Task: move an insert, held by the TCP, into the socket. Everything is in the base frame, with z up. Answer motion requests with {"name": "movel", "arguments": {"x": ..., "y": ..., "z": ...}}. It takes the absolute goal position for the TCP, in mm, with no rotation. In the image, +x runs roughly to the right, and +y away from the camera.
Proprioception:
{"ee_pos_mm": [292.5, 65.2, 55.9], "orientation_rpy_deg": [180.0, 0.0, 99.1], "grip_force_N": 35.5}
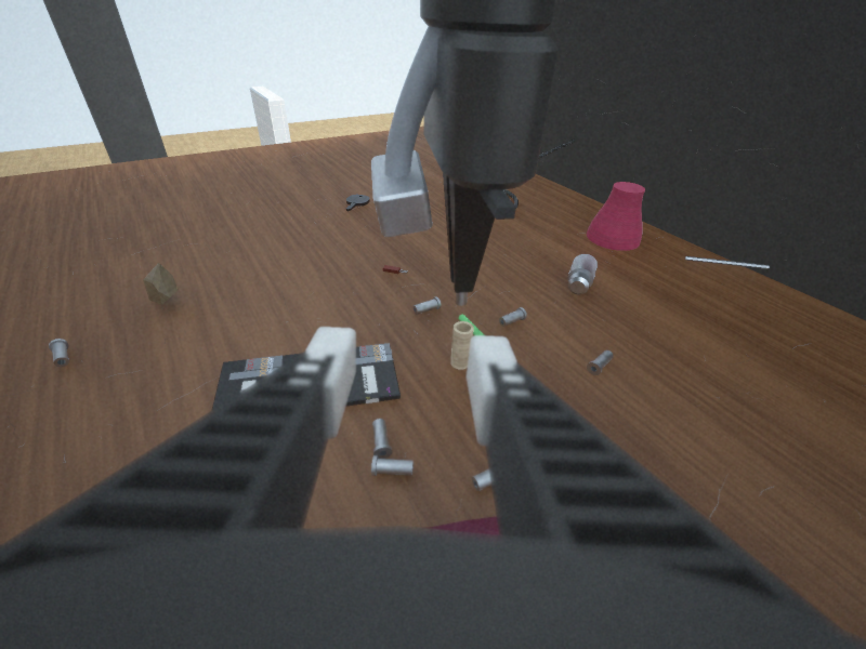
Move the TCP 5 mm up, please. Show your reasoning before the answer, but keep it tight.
Now at [292.5, 65.2, 55.9]
Move by [0.0, 0.0, 5.0]
x: 292.5 + 0.0 = 292.5
y: 65.2 + 0.0 = 65.2
z: 55.9 + 5.0 = 60.9
Answer: {"name": "movel", "arguments": {"x": 292.5, "y": 65.2, "z": 60.9}}

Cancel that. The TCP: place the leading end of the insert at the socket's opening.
{"name": "movel", "arguments": {"x": 294.5, "y": 53.2, "z": 44.4}}
